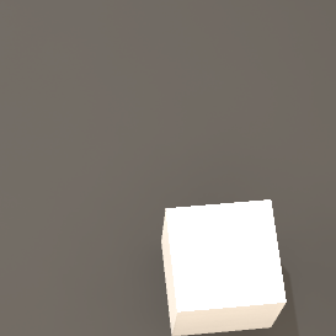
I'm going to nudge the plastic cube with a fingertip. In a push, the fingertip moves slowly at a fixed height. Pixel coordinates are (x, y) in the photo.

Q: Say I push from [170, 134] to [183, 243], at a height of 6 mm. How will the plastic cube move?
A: It slides, and turns counterclockwise by about 10° (seen from above).

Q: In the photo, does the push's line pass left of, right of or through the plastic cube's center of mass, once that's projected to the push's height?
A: Left of it

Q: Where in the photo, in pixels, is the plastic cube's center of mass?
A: [219, 269]
